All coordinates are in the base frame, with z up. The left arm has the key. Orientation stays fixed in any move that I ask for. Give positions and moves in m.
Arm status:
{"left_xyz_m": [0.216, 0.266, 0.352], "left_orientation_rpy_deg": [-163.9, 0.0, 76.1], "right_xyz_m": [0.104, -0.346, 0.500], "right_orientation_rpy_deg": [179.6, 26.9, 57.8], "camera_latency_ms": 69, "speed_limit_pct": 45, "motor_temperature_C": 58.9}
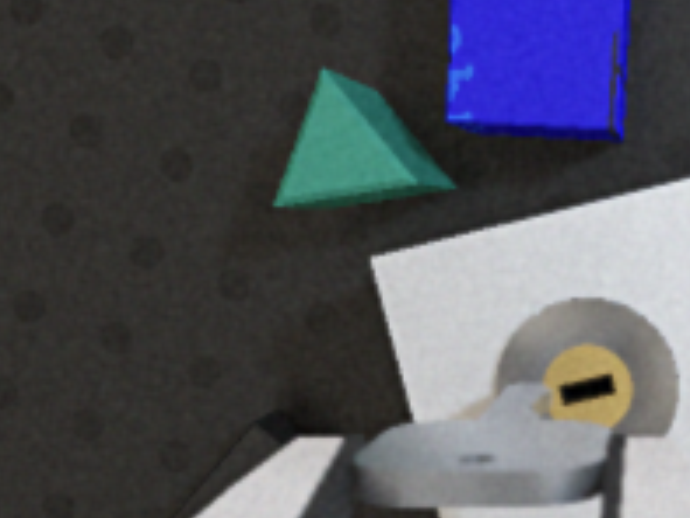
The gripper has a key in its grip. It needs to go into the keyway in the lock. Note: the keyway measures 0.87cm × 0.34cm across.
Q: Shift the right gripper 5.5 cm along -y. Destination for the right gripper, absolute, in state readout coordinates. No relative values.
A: [0.104, -0.401, 0.500]
